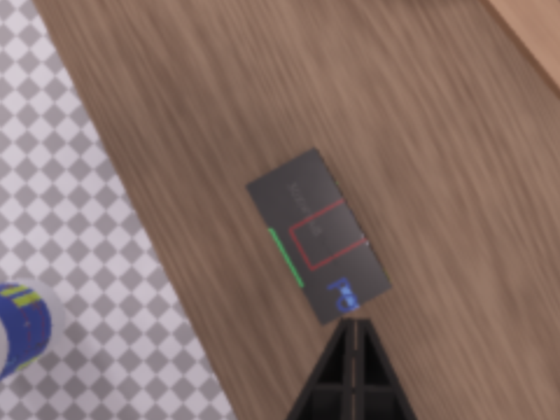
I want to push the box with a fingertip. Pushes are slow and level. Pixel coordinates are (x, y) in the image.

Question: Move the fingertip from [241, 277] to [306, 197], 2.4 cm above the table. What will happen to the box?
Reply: It slides, and turns clockwise by about 35° (seen from above).
